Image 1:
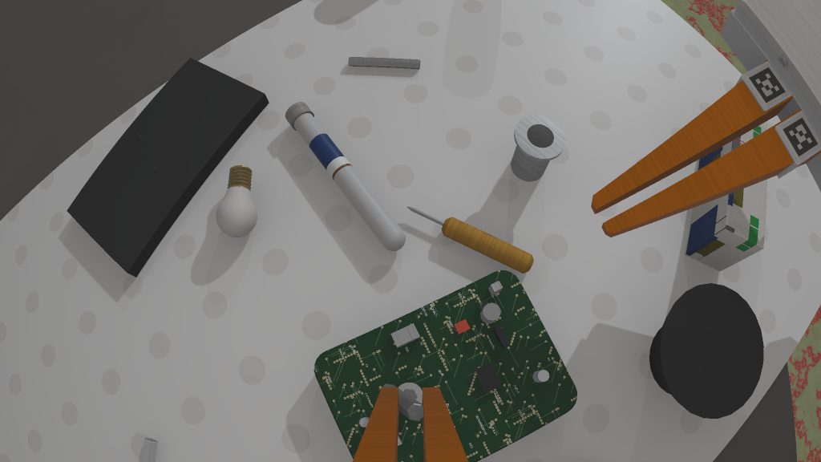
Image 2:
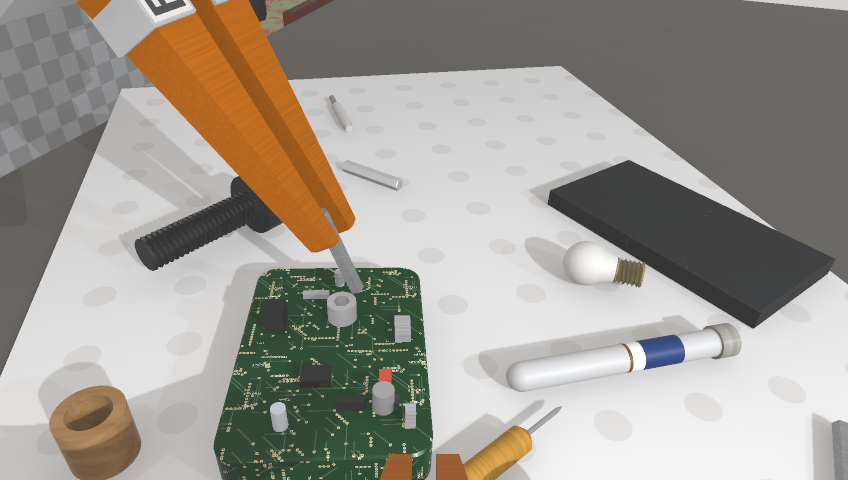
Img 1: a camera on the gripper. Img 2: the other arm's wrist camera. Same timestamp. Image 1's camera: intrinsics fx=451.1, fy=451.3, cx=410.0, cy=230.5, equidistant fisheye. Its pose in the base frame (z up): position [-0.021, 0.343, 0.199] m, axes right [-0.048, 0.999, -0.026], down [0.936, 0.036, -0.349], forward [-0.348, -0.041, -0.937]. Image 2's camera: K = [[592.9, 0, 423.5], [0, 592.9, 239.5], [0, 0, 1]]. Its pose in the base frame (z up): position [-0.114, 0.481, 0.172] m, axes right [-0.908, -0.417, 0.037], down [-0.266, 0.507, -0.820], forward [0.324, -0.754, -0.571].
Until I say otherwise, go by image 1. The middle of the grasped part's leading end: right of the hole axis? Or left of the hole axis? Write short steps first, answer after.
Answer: Leading end at [387, 390], hole at [409, 396]
Gap along the axis ≈ 0.9 mm
Pushed straight in, it lands at [388, 390]
Its miss has a component of 21.0 px left
Scale that way ≈ 2.64 px/mm
Offset = 21.0 / 2.64 = 8.0 mm
=> Left
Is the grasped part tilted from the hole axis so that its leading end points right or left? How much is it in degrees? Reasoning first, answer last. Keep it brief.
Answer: Leading end at [387, 390]
30 mm back along its center line: [407, 405]
If it were straight, that would be at [380, 390]
The difference has a component of 26.5 px right
At about 3.19 px/mm, that's 26.5 / 3.19 = 8.3 mm
Its rear end leans asin(8.3 / 30) = 16° that way, so its leading end points left
=> Left, 16 deg
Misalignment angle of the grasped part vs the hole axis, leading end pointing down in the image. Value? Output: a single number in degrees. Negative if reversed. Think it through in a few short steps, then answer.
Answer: Leading end at [387, 390]
30 mm back along its center line: [407, 405]
If it were straight, that would be at [380, 390]
The difference has a component of 15.3 px down in the image
At about 3.13 px/mm, that's 15.3 / 3.13 = 4.9 mm
Its rear end leans asin(4.9 / 30) = 9° that way, so its leading end points up in the image
=> -9
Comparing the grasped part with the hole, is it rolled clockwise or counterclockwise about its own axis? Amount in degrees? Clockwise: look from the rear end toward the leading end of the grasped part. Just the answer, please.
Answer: Clockwise, 6 deg
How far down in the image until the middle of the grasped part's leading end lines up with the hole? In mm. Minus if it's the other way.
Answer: 2.3
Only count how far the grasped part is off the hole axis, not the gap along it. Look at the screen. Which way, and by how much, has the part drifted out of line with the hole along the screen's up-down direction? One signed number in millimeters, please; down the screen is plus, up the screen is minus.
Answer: -2.3 mm
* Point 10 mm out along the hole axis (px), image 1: [408, 396]
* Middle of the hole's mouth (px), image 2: [341, 301]
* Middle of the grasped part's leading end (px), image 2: [356, 288]
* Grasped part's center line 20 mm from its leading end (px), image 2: [340, 254]
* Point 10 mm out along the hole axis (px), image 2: [340, 280]
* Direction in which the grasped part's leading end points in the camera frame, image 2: [0.22, 0.67, 0.71]
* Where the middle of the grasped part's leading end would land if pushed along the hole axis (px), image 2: [356, 290]
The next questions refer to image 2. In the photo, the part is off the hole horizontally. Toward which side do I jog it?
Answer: The left side
